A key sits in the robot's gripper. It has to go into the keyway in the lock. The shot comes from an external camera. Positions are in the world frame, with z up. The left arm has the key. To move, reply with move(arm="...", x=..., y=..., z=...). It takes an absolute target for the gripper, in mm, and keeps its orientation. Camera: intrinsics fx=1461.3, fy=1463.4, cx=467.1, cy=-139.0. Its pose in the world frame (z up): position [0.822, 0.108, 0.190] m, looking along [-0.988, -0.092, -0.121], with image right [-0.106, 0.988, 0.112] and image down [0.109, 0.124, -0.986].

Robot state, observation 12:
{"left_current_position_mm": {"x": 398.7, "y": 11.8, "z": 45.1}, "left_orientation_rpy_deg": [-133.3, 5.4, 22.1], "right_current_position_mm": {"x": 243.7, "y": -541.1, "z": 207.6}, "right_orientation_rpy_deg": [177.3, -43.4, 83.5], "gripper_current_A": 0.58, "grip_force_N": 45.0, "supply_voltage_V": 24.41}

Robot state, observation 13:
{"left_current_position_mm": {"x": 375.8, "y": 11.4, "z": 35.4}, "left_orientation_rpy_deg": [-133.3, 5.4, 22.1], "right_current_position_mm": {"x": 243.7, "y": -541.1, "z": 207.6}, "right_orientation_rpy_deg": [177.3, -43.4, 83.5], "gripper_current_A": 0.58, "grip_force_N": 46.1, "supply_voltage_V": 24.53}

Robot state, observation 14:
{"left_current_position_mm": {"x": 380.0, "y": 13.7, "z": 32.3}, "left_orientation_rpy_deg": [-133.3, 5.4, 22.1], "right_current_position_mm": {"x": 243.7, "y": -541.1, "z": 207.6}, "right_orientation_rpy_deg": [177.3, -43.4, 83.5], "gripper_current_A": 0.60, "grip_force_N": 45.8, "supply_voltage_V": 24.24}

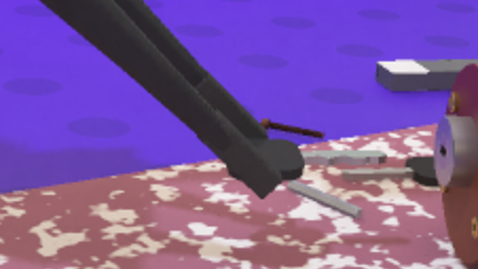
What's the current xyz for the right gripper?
{"x": 243.7, "y": -541.1, "z": 207.6}
